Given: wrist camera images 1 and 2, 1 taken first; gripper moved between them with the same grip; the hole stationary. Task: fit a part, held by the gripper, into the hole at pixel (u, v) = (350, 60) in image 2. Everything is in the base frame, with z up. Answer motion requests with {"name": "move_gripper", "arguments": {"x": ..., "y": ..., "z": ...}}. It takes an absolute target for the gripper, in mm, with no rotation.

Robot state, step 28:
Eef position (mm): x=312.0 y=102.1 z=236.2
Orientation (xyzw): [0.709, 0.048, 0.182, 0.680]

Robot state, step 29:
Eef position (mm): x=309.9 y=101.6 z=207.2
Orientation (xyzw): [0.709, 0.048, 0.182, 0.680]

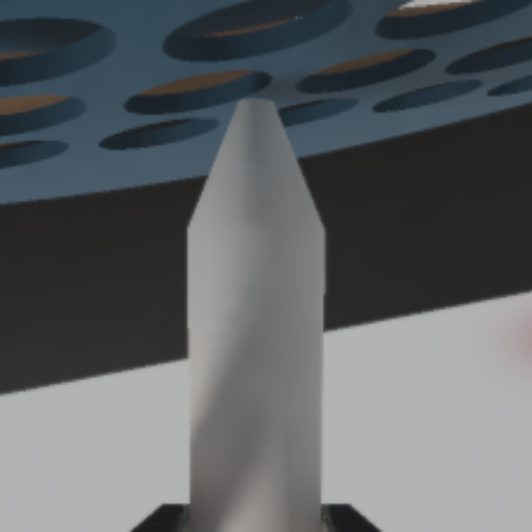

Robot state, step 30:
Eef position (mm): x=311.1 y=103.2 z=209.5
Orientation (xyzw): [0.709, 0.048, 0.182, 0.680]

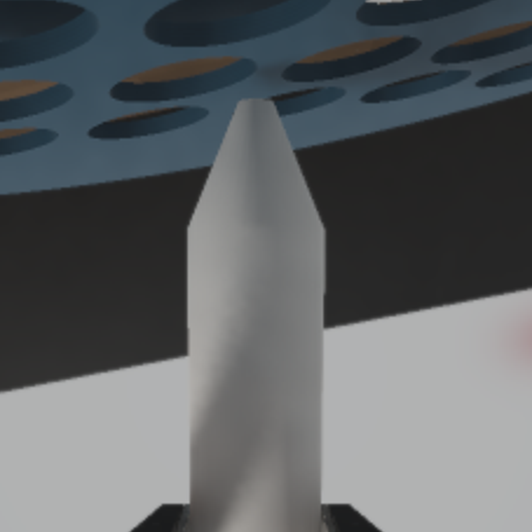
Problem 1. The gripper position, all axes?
x=311.1 y=103.2 z=209.5
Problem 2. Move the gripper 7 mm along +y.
{"name": "move_gripper", "arguments": {"x": 311.1, "y": 110.2, "z": 209.5}}
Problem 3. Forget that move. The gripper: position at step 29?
x=309.9 y=101.6 z=207.2
